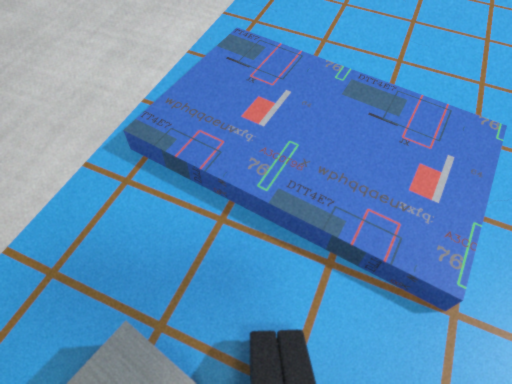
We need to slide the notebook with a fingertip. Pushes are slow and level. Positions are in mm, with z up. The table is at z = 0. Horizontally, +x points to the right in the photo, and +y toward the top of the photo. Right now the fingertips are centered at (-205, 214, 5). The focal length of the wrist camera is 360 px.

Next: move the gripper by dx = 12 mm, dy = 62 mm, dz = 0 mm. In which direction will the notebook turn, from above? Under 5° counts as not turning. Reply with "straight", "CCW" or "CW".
straight

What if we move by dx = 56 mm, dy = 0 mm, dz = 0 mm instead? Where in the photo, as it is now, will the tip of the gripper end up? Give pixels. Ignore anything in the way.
(462, 345)
